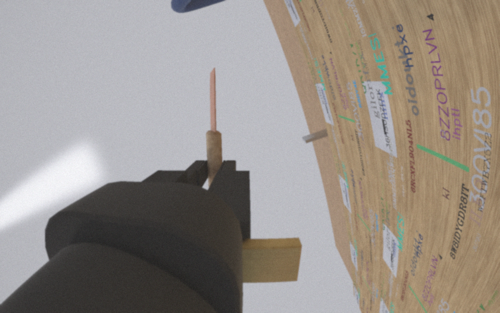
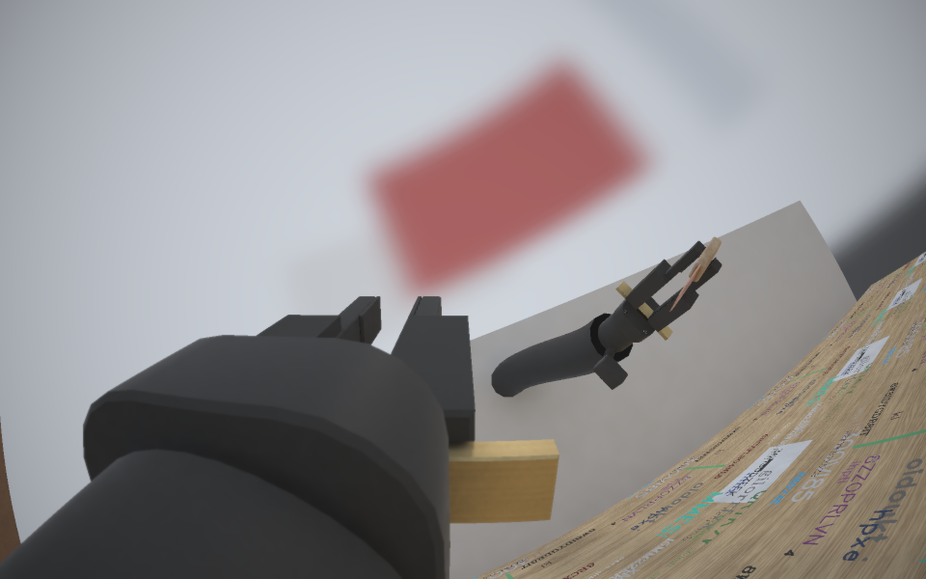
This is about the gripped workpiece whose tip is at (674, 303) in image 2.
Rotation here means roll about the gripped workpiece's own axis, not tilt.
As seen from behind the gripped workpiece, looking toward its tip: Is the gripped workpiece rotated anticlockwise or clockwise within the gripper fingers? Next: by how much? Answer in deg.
Clockwise, 17°
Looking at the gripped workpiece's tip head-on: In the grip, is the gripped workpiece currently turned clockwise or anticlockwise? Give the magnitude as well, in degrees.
Anticlockwise, 17°
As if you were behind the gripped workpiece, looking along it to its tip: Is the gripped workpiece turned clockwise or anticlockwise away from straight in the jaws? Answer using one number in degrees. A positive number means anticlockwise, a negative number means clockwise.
-17
